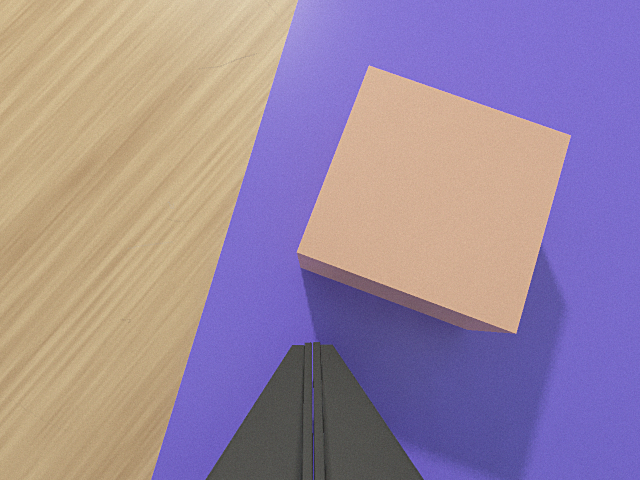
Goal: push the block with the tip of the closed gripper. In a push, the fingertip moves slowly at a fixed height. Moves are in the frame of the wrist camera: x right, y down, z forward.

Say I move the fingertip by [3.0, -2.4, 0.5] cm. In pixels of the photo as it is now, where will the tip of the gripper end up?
[446, 263]

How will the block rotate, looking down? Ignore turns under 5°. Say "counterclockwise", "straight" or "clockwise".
counterclockwise

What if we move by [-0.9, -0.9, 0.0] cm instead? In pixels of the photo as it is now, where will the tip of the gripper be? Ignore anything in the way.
[272, 332]

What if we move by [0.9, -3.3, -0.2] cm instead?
[356, 222]
